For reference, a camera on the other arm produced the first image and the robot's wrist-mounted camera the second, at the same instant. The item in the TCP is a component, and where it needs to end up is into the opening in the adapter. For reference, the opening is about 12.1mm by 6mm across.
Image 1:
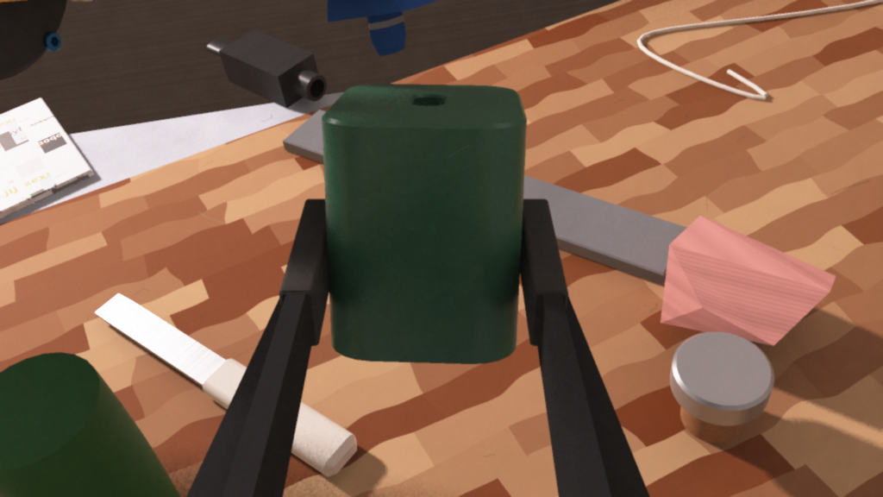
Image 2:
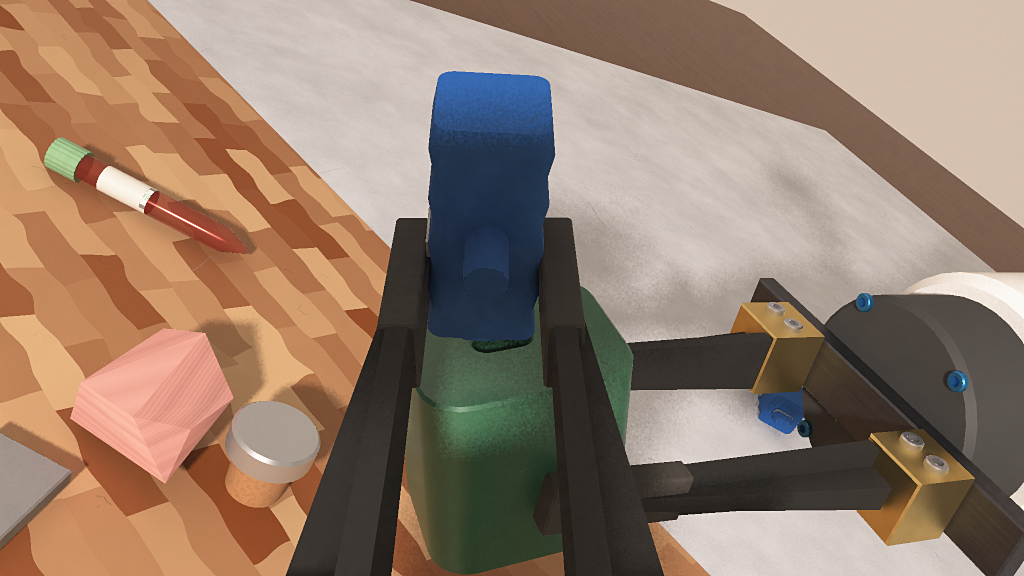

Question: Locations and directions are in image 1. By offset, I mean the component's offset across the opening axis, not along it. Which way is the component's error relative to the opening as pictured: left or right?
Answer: Left

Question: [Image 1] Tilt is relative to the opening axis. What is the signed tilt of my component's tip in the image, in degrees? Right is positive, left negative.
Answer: 10°

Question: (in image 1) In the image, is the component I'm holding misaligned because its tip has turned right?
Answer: Yes

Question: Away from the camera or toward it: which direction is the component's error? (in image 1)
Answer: Away from the camera.

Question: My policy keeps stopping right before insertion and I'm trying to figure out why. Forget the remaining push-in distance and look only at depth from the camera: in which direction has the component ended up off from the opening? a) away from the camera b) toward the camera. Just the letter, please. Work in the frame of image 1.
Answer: a
